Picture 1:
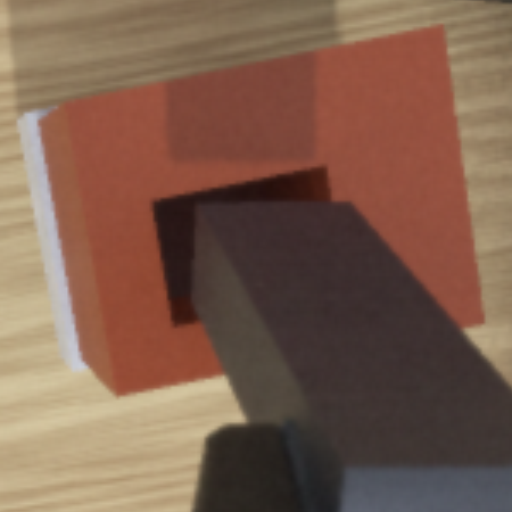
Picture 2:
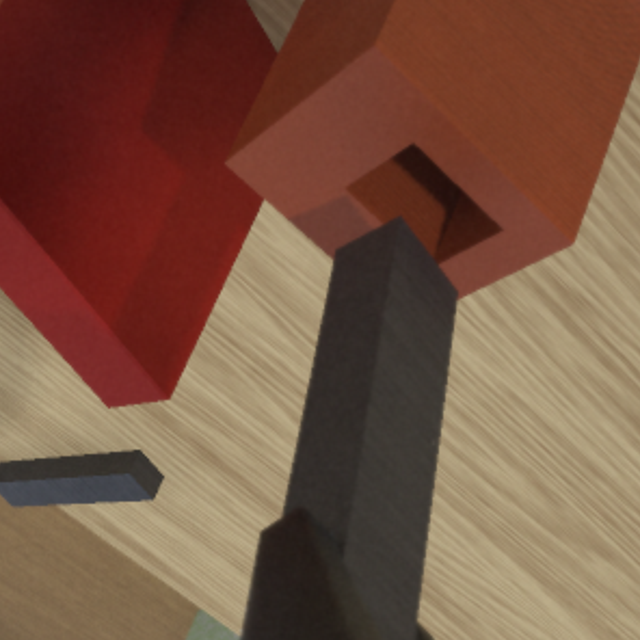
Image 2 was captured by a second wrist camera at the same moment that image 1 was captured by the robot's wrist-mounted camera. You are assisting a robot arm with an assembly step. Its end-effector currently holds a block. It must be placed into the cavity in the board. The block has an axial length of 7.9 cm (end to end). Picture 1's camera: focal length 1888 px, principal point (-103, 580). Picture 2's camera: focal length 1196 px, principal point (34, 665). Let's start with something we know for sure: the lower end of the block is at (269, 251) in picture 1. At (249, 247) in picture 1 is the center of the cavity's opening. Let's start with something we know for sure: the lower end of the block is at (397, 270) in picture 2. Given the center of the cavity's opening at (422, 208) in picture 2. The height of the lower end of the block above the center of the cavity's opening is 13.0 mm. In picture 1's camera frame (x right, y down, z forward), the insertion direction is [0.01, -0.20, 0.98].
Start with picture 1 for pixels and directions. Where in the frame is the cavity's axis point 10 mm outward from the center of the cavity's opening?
(264, 249)
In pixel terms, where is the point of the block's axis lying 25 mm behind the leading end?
(312, 318)
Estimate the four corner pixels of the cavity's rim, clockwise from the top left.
(150, 200), (326, 164), (346, 293), (172, 327)
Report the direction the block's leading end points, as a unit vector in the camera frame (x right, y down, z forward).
[0.01, -0.42, 0.91]
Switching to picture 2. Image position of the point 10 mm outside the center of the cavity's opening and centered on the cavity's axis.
(402, 256)
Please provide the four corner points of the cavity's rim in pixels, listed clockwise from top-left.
(343, 188), (413, 142), (504, 230), (430, 268)
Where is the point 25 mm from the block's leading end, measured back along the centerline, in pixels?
(378, 387)
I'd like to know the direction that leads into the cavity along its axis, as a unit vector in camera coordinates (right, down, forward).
[0.41, -0.86, 0.31]
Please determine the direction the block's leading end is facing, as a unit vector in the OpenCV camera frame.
[0.26, -0.83, 0.49]
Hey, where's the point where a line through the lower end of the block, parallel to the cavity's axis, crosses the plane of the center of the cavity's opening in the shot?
(423, 207)
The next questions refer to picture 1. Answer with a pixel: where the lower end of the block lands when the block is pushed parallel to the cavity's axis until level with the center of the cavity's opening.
(250, 248)
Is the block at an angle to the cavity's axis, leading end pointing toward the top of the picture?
yes
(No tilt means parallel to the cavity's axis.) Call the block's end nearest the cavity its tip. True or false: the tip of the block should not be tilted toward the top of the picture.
True
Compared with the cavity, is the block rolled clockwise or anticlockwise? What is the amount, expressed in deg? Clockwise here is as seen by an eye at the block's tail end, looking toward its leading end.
clockwise, 10.7°
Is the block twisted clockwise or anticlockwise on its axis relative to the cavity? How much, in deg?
clockwise, 10.7°
